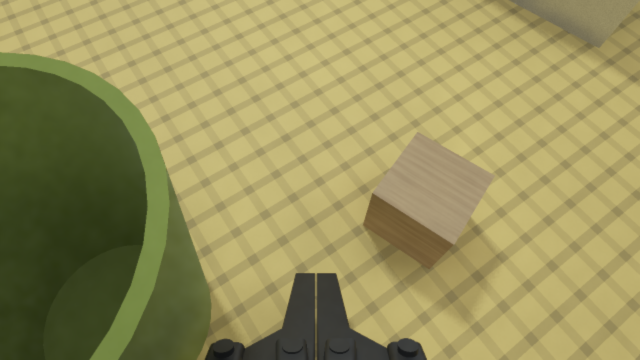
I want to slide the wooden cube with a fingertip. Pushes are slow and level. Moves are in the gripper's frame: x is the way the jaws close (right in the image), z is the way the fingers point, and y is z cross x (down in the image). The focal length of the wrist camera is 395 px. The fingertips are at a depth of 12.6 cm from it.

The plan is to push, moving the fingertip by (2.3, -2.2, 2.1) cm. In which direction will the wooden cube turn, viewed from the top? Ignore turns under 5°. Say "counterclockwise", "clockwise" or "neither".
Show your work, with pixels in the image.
The push goes from (316, 296) to (379, 208).
In the image, it goes mostly up.
The center of mass is at (423, 202).
The push's line passes left of the center of mass.
Pushing up, left of the center of mass, turns it clockwise.
Answer: clockwise

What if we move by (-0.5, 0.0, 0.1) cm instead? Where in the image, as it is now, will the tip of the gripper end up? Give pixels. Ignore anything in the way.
(299, 295)

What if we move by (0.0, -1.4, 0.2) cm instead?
(315, 251)
